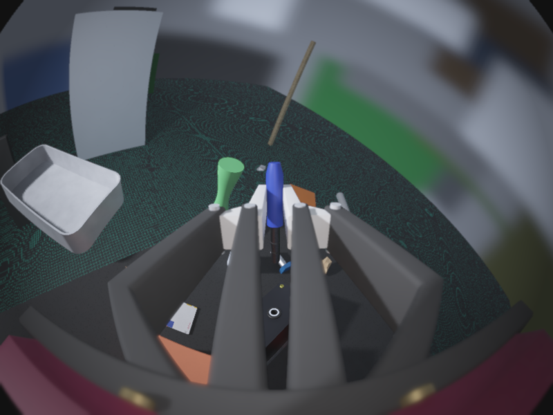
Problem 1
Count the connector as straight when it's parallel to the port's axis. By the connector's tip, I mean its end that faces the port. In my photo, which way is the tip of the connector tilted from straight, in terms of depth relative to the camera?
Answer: Toward the camera
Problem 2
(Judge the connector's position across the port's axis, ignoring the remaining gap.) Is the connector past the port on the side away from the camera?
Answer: No
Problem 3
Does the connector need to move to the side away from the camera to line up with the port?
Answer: Yes
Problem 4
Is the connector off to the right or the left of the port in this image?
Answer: The right
